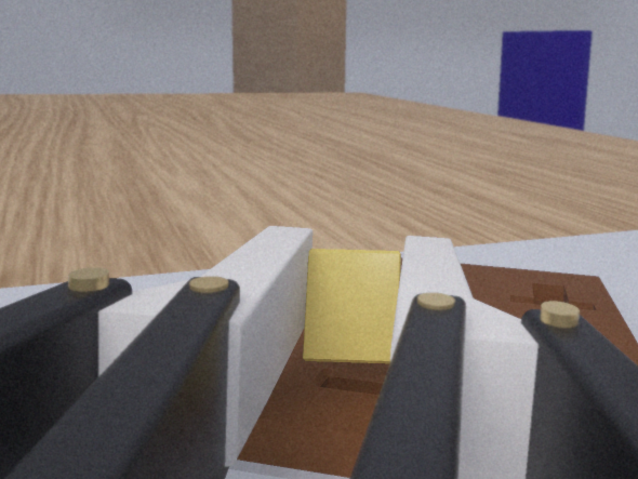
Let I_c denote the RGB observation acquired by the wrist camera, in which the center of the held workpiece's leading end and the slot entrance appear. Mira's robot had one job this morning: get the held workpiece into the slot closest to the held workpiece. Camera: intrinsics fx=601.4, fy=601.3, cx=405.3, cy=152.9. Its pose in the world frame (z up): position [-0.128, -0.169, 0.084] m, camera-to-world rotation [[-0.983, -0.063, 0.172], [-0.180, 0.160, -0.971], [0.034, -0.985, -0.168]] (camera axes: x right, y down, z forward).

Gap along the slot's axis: 5.5 mm
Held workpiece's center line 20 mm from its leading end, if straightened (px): (356, 254)
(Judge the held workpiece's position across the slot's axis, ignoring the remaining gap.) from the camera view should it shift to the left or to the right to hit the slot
to the right
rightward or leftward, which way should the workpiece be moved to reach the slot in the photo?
rightward
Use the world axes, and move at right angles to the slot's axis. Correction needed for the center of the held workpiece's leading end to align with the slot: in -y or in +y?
-y
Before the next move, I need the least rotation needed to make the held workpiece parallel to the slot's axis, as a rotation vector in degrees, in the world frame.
[-12, -4, 0]
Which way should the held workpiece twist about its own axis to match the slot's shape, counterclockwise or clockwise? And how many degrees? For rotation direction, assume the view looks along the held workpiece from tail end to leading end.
Clockwise, 8°
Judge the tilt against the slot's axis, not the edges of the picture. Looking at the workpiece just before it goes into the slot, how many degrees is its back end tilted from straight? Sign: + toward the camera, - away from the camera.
-13°
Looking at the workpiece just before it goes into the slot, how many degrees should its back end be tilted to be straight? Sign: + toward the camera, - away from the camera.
+13°
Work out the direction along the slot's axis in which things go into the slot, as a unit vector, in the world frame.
[0.00, 0.12, -0.99]
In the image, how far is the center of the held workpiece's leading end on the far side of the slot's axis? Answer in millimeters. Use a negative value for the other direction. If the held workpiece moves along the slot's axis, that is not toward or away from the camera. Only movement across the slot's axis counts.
-3.2
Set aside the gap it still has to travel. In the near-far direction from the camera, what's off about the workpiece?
It's too near the camera.
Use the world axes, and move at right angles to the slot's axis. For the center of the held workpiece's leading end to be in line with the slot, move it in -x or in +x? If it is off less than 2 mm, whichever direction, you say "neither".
-x
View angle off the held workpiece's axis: 81°
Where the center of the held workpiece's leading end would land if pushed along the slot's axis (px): (350, 389)
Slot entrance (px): (369, 382)
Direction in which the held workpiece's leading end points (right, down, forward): [-0.03, 0.98, -0.17]
